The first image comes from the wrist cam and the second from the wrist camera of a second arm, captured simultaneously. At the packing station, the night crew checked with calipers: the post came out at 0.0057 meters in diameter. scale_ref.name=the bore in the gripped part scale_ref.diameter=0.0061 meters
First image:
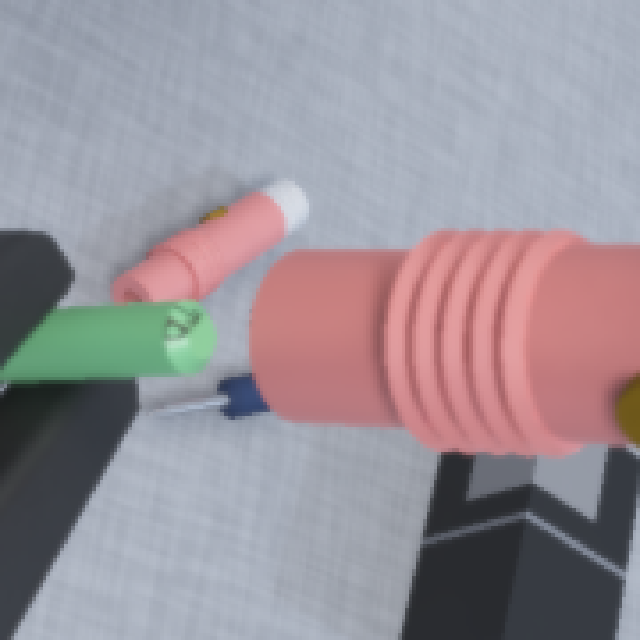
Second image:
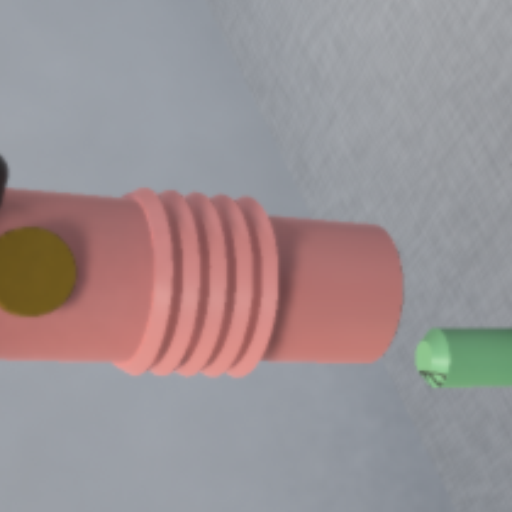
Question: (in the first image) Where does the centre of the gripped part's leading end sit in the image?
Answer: (300,335)
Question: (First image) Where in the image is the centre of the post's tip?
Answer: (202,336)
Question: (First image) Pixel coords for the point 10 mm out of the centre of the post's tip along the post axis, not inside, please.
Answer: (312,331)
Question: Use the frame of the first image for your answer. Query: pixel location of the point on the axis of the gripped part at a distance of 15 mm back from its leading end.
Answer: (463,340)
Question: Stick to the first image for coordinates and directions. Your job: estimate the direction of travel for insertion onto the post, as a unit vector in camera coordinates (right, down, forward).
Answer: [-0.89, 0.06, 0.45]
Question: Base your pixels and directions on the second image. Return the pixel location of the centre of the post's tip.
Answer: (423,358)
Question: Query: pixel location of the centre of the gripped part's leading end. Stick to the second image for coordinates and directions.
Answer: (370,293)
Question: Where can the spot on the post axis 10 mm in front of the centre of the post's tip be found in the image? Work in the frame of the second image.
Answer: (326,359)
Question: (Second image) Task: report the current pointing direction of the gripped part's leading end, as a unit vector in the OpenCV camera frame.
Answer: [0.84, 0.04, 0.54]
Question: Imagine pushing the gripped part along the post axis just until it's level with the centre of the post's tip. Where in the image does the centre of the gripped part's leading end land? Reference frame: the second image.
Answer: (389,294)
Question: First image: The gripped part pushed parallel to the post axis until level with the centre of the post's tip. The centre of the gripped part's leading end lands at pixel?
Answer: (279,336)
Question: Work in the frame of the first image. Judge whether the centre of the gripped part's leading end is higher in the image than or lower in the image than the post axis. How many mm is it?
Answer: 0 mm
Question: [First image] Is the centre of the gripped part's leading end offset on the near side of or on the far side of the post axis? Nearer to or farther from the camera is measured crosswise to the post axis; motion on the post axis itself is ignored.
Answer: far side
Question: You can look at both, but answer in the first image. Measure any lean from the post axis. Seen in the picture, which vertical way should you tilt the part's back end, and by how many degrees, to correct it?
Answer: Up, 3°
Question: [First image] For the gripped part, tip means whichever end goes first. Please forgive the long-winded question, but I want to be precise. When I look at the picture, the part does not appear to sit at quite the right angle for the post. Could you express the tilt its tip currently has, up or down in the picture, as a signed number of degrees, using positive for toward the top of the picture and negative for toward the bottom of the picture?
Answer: +3°
